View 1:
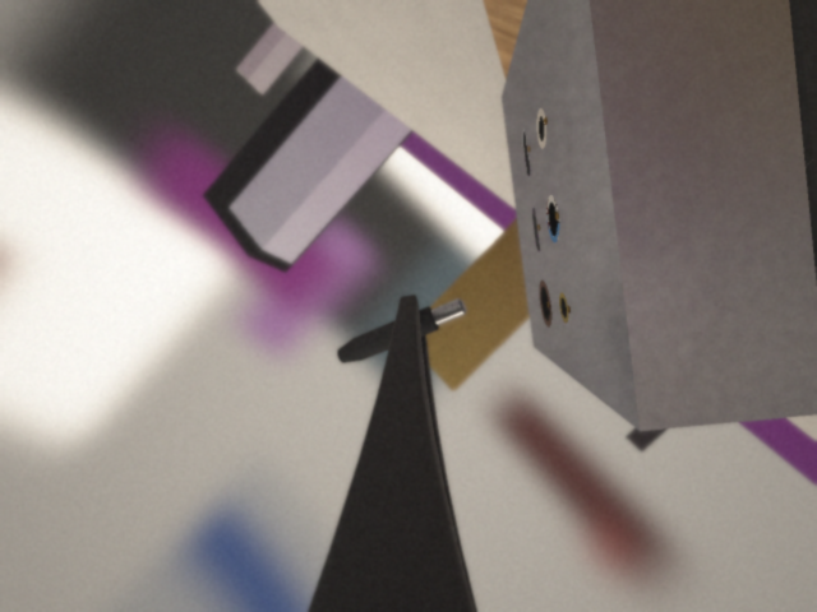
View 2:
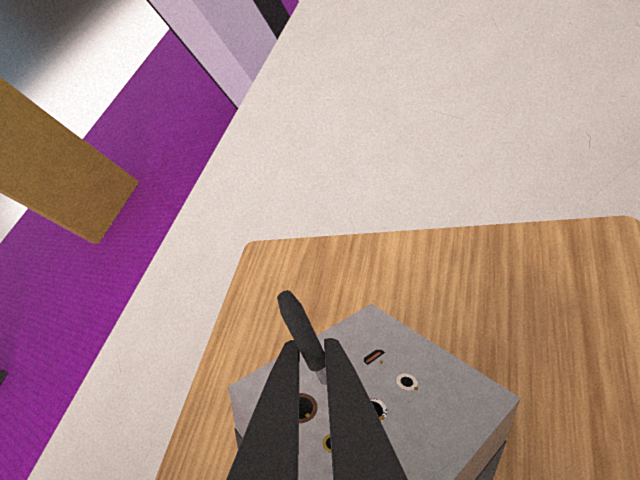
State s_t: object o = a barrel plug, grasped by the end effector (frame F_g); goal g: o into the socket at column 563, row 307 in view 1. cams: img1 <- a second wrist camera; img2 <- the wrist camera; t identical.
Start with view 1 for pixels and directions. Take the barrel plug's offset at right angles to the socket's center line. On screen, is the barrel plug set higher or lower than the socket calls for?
higher
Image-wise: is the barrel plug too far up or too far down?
Too far up
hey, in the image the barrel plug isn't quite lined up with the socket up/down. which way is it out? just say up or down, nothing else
up
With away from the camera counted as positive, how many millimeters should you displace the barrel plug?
-8.2 mm
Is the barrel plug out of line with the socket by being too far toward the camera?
No
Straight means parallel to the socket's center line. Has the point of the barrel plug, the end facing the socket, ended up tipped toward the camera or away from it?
Toward the camera
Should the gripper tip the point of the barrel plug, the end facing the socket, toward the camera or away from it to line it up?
Away from it
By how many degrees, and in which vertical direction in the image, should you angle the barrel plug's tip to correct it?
14° down
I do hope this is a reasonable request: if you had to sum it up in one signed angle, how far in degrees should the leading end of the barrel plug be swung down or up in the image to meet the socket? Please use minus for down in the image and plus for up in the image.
-14°
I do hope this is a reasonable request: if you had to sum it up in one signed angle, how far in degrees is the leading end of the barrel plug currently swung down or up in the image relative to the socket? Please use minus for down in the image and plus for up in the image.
+14°
